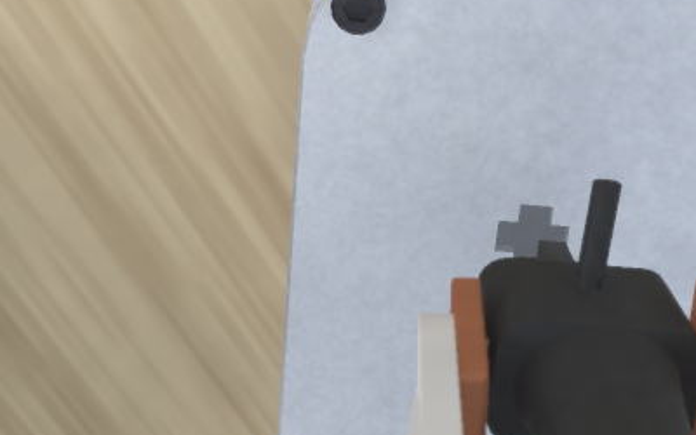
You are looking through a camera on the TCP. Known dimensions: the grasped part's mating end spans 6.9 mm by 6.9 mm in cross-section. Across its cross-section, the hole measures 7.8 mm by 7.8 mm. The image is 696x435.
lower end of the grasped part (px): [545, 269]
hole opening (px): [532, 238]
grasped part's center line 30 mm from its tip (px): [605, 410]
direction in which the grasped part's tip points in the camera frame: [-0.06, -0.42, 0.90]
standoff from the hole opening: 12 mm
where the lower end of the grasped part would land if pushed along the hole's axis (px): [534, 224]
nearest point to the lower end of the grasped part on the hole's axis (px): [543, 284]
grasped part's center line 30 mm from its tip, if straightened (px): [583, 421]

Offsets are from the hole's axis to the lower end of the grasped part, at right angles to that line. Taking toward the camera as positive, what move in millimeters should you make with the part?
-2 mm

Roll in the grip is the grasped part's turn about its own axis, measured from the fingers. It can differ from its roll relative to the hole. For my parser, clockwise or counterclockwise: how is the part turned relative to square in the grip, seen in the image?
clockwise

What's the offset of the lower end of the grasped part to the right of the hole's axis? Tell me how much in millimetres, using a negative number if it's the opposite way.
1

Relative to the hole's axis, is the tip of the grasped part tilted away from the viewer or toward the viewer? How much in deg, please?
away, 1°

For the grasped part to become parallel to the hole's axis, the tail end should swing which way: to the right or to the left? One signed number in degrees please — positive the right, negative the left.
-4

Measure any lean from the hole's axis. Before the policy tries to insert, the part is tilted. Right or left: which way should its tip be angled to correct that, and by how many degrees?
Right, 4 degrees

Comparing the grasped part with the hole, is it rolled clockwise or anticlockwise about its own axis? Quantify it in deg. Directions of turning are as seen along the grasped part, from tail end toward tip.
clockwise, 1°
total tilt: 4°
